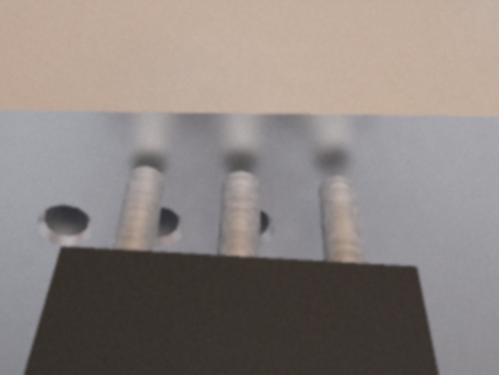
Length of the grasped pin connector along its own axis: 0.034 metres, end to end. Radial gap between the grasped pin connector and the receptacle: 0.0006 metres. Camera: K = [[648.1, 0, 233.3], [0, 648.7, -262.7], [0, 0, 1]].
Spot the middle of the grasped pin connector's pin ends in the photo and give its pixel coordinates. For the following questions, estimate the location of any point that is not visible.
(241, 185)

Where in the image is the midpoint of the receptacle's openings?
(155, 226)

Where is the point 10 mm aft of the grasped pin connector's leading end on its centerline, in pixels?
(237, 272)

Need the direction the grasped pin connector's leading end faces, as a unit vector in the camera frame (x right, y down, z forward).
[0.05, -0.30, 0.95]

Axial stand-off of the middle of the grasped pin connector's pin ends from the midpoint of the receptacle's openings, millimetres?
2 mm

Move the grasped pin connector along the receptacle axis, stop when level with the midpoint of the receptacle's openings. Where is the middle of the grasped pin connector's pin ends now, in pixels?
(241, 173)

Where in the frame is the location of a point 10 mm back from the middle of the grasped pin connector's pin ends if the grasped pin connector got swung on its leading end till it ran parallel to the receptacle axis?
(241, 272)

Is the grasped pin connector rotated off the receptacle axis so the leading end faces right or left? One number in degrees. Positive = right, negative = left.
2

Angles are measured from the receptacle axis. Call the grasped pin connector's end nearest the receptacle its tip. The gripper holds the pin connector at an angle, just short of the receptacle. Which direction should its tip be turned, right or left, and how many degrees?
Left, 2 degrees

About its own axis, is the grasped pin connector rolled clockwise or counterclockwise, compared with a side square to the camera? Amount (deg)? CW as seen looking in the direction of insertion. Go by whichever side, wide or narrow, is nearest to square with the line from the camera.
1 degree counterclockwise

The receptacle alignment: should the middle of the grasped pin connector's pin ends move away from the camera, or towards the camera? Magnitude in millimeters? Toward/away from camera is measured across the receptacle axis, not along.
10 mm away

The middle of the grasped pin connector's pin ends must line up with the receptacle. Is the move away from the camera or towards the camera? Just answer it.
away

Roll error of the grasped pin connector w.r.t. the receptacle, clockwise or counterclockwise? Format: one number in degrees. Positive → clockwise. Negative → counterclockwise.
0

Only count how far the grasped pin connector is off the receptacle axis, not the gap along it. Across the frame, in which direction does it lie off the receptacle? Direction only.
right
